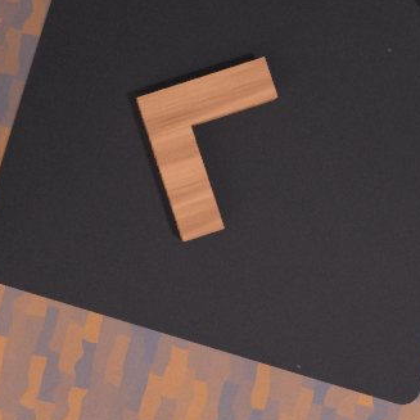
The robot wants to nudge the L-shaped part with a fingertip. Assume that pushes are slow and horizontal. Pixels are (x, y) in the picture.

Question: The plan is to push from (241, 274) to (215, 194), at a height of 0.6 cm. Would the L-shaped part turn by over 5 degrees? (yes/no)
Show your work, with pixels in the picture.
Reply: In the picture, it goes mostly up.
The center of mass is at (197, 136).
The push's line passes through the center of mass.
Pushing up, through the center of mass, slides it with almost no turn.
Answer: no
